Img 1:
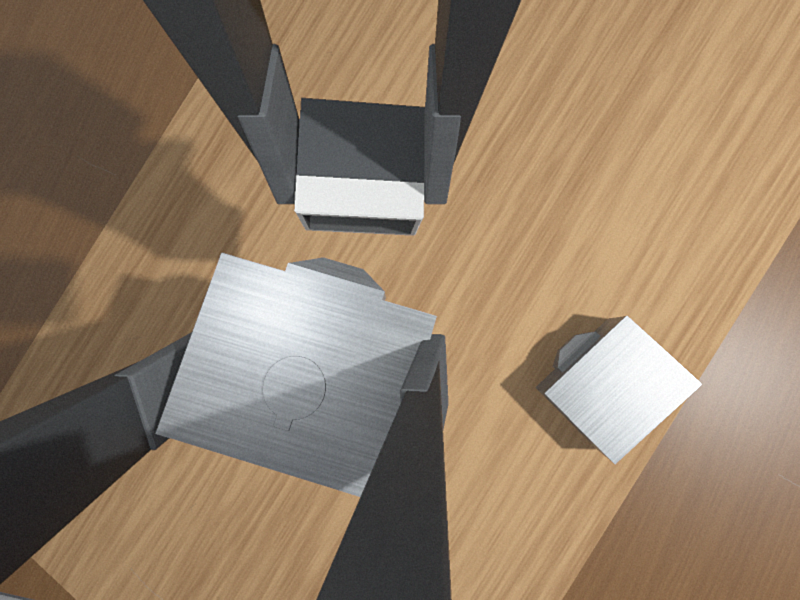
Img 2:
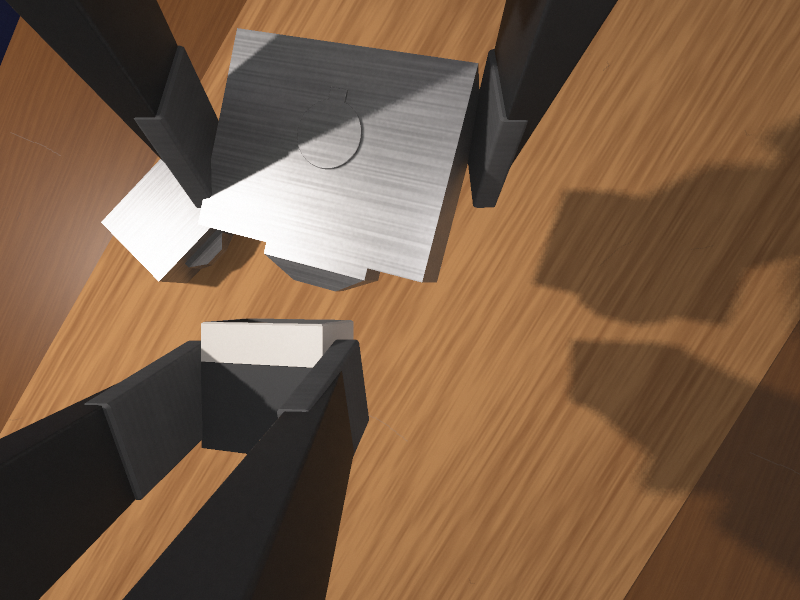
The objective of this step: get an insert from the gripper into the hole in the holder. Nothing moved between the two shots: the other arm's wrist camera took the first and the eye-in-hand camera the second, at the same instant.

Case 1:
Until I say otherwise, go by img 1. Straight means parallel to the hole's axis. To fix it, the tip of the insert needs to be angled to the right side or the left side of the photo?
It needs to be angled to the left side.
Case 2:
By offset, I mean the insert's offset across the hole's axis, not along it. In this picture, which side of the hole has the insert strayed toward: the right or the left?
It has strayed toward the left.
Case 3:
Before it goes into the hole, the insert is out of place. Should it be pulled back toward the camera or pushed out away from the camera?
Pulled back
